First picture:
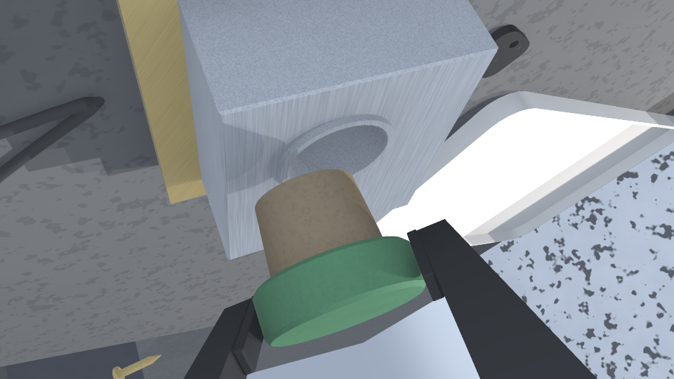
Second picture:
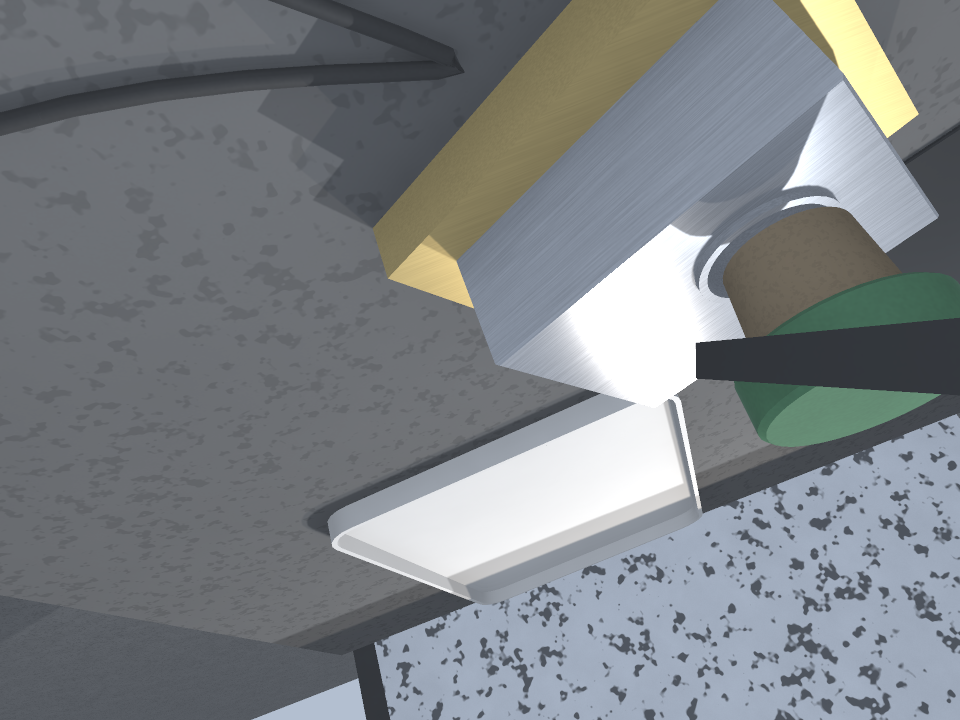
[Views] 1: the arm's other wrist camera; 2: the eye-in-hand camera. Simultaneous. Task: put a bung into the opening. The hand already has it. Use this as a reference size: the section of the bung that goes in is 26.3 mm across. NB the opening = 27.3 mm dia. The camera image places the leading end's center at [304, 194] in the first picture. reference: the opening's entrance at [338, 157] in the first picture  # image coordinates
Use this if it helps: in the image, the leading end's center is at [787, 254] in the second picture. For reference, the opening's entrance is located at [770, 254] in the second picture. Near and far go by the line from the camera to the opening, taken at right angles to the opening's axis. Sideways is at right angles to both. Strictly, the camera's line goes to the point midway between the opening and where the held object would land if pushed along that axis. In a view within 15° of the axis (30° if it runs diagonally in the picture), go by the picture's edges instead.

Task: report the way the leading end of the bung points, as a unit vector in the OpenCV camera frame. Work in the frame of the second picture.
[-0.24, -0.83, 0.50]
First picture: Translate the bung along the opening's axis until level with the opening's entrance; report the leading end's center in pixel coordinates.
[291, 162]
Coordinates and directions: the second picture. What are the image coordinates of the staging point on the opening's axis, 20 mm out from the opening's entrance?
[824, 330]
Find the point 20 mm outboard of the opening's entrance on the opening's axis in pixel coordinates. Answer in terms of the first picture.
[369, 226]
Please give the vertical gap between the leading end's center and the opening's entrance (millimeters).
9.1 mm
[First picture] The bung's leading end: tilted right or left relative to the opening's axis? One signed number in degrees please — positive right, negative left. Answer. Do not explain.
2
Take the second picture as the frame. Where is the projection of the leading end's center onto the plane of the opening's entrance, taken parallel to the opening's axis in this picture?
[761, 219]
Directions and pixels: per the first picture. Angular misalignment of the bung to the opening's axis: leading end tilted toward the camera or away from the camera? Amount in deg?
Toward, 3 degrees
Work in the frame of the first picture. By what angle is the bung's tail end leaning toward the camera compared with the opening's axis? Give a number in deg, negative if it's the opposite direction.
-3
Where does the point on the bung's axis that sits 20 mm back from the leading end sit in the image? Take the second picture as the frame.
[842, 344]
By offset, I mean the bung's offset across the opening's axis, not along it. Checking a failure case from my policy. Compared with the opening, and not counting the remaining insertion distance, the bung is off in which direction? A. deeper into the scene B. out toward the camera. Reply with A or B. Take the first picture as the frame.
B
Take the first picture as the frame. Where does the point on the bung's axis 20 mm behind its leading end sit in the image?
[333, 274]
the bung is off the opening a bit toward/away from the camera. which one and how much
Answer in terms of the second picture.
toward, 13.4 mm
